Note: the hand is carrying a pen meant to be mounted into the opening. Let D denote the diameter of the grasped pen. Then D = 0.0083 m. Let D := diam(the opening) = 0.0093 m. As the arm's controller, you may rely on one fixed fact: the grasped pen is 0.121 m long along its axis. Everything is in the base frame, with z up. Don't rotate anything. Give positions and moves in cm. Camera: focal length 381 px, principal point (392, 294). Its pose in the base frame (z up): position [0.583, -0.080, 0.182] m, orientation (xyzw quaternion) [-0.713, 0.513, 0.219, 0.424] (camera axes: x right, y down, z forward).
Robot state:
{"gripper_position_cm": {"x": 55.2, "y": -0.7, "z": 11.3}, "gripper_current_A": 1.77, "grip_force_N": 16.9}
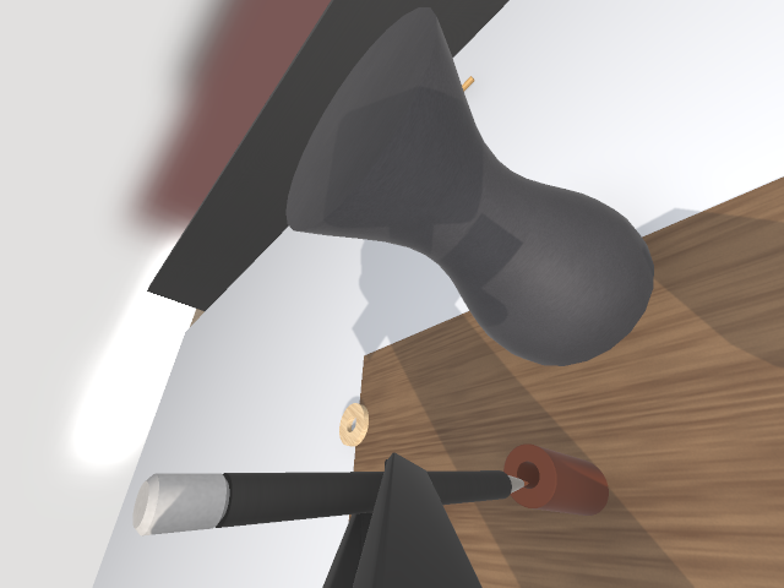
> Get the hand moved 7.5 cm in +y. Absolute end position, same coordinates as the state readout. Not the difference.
{"x": 55.2, "y": 6.8, "z": 11.3}
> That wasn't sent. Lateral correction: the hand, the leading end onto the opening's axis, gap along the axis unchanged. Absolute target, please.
{"x": 55.4, "y": -0.3, "z": 11.3}
